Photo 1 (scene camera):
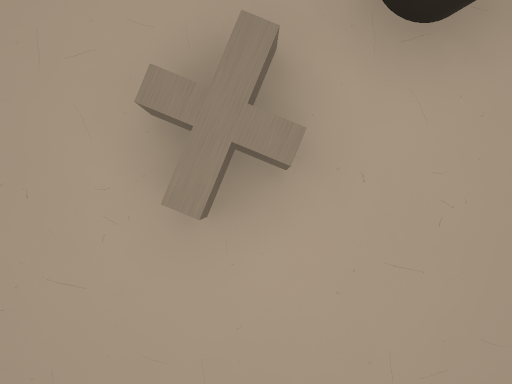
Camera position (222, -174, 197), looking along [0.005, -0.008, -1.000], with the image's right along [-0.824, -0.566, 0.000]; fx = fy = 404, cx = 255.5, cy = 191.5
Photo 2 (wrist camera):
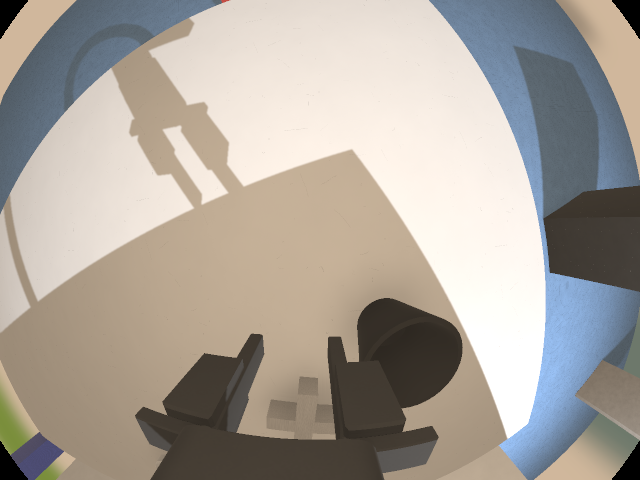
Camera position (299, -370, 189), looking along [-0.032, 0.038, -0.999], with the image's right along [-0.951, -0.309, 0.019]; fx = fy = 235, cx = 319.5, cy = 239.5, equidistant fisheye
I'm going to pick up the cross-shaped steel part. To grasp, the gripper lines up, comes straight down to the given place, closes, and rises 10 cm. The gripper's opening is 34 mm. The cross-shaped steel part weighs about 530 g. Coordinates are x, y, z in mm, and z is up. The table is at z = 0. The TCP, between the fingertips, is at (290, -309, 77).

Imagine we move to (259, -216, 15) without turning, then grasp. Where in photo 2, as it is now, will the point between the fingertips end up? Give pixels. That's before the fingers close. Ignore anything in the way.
(305, 402)

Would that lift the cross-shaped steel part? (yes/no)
yes
